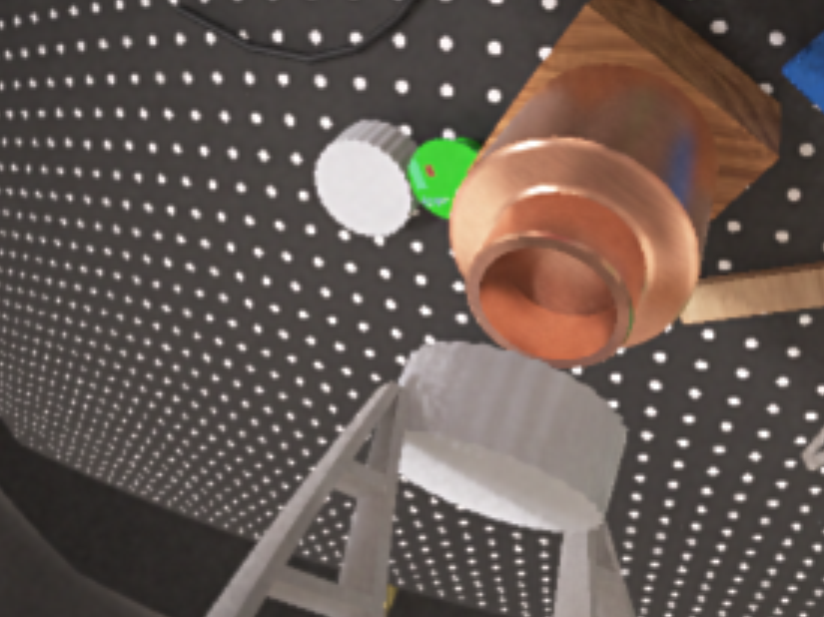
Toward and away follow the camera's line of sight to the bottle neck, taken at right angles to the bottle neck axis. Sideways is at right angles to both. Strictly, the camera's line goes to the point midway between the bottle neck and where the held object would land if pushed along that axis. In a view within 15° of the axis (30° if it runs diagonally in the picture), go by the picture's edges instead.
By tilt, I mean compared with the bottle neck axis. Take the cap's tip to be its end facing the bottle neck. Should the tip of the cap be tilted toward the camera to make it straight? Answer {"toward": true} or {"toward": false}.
{"toward": false}
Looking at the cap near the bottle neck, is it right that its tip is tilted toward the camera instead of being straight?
Yes
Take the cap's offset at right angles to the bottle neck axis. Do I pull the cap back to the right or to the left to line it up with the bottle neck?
left
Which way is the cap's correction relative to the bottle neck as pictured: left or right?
Left
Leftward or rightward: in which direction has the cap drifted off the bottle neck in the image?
Rightward
